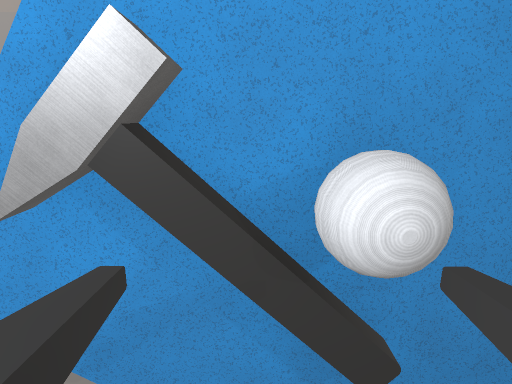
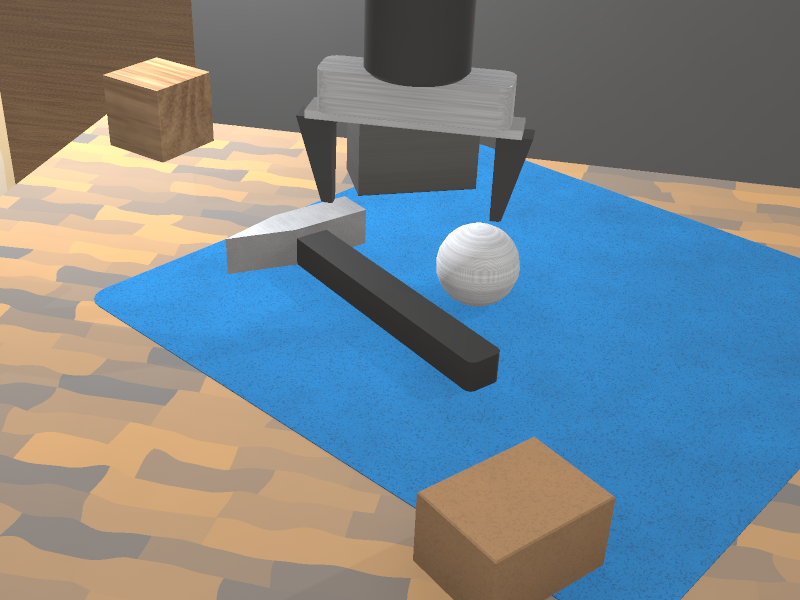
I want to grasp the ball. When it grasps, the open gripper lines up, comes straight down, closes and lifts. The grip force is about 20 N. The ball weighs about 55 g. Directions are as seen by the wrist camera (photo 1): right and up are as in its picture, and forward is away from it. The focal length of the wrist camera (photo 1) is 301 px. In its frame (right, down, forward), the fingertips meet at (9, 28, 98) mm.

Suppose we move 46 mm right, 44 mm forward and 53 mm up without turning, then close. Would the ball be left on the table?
Yes.
